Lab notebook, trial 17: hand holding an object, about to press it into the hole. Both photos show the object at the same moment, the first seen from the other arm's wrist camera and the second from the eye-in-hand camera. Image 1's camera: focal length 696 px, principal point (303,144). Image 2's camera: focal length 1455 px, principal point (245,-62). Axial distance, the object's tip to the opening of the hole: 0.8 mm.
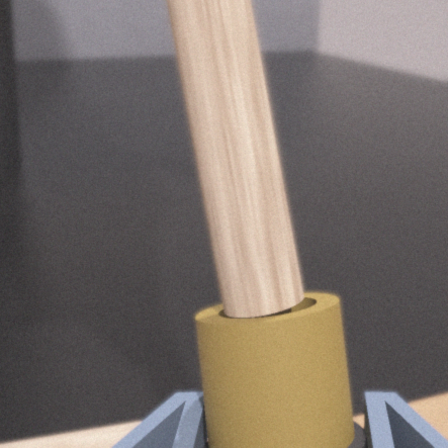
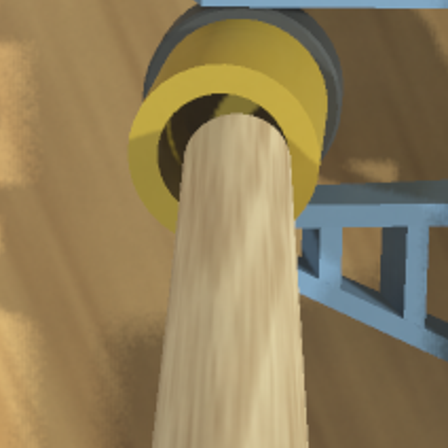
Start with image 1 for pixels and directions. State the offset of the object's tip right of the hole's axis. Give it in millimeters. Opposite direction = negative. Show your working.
Tip at (264,303), hole at (267,307)
Gap along the axis ≈ 0.8 mm
Pushed straight in, it lands at (264,309)
Its miss has a component of 3.2 px left
Scale that way ≈ 7.71 px/mm
Offset = 3.2 / 7.71 = 0.4 mm
So: -0.4

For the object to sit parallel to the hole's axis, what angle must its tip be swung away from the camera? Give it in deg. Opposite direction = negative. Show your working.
If it were straight, the object would be seen about 80° from end-on
It's seen about 75° from end-on
Its rear end leans 80 - 75 = 5° closer to the camera, so its tip points farther from the camera
So: -5

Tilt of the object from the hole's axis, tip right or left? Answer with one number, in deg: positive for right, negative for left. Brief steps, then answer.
Tip at (264,303)
30 mm back along its center line: (222,74)
If it were straight, that would be at (239,74)
The difference has a component of 16.4 px left
At about 7.78 px/mm, that's 16.4 / 7.78 = 2.1 mm
Its rear end leans asin(2.1 / 30) = 4° that way, so its tip points right
So: 4

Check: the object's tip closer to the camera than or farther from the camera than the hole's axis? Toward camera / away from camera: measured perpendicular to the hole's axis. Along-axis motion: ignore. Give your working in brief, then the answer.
Image 1: tip at (264,303), hole at (267,307)
Image 2: tip at (237,164), hole at (223,157)
Let g be the gap along the axis, d the offset away from image 1's camera, and s the offset to the right in image 1
s ≈ -0.4 mm
In image 1 it looks 0.5 mm out along the axis: 0.98 g + 0.18 d = 0.5
In image 2 it looks 1.5 mm across the axis (right is positive): -0.94 d - 0.35 s = 1.5
Solving: g = 0.8 mm, d = -1.4 mm
So: closer
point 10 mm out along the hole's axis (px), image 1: (259,231)
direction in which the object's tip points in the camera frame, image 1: [0.17, 0.98, 0.05]
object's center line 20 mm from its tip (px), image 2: (234,262)
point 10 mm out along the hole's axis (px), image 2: (210,195)
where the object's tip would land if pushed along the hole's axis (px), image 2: (237,161)
